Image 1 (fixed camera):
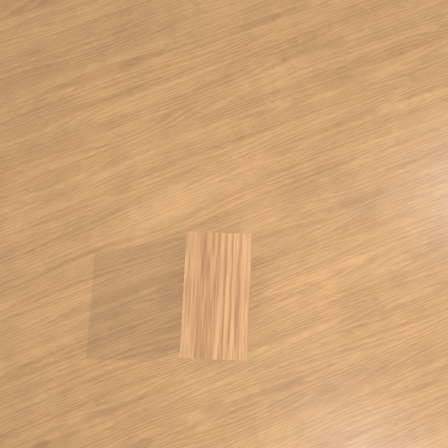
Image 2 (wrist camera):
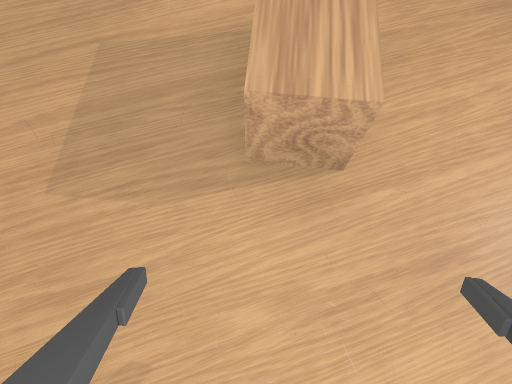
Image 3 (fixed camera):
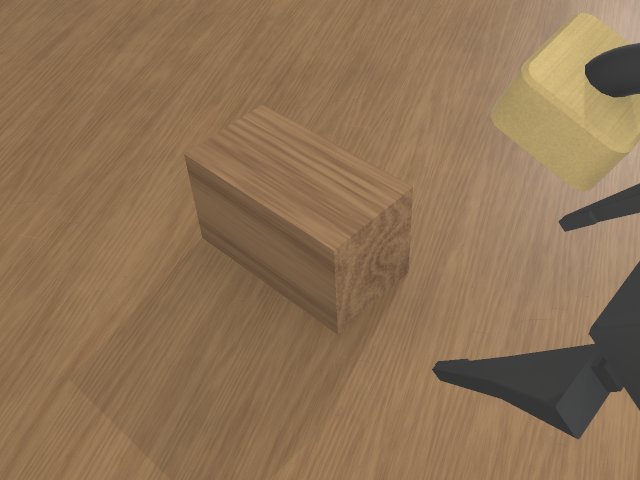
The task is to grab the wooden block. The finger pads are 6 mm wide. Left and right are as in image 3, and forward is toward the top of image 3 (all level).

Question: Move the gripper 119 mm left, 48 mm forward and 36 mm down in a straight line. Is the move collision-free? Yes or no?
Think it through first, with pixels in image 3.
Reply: Path of the gripper's tip: (505, 291) to (249, 273)
Height above the table: 70 mm to 34 mm
After 81 mm, a finger hits the wooden block at (400, 216).
Answer: No
